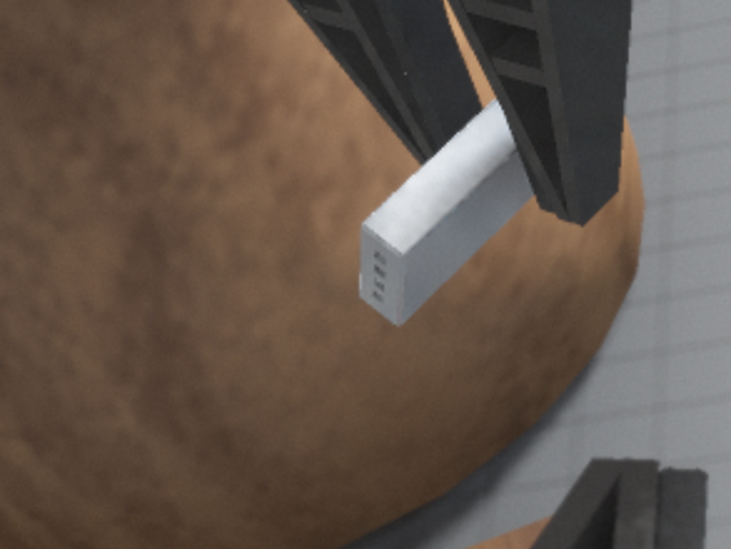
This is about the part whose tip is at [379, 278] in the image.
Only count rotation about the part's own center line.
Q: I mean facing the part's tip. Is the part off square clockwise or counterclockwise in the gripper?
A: Clockwise
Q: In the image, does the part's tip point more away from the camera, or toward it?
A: Toward
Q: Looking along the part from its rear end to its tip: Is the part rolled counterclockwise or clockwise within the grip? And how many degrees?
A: Counterclockwise, 29.8°
